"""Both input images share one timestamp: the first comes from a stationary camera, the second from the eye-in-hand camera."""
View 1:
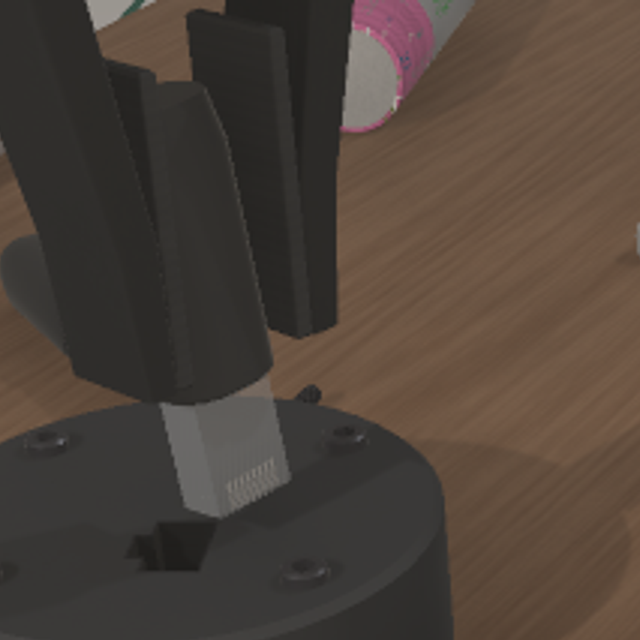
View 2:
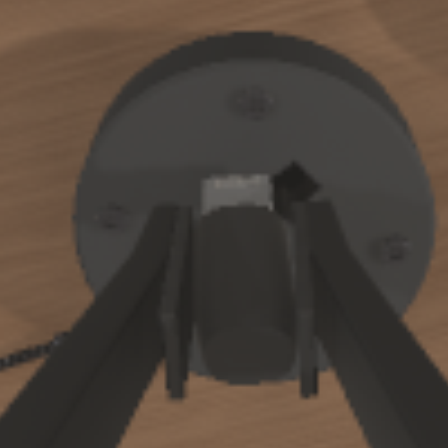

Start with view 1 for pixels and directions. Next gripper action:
Tilt the held plug's back end 5.3° to the right and 3.5° toward the viewer, pivoting on its tip. Roll it 38.5° anticlockwise, as seen from its back end. Shift the held plug 8 mm to the left and 3 mm toward the viewer. Then slide it straight in.
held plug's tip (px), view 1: x=238, y=495
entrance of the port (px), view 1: x=177, y=546
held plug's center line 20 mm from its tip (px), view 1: x=203, y=340
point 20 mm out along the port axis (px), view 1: x=155, y=394
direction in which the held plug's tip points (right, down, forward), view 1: [0.16, 0.82, 0.54]
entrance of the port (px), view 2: x=282, y=194
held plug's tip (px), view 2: x=237, y=192
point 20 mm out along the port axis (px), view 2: x=286, y=242
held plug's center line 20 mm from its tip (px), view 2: x=241, y=251
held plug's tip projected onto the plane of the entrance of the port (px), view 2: x=237, y=182
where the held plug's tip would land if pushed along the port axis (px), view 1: x=242, y=528

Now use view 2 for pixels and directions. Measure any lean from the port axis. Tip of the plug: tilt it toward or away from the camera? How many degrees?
Away, 5.9°

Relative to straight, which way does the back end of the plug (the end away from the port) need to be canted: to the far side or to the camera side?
Camera side

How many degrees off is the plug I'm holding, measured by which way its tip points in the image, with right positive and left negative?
-2.3°

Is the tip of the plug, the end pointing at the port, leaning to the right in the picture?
No
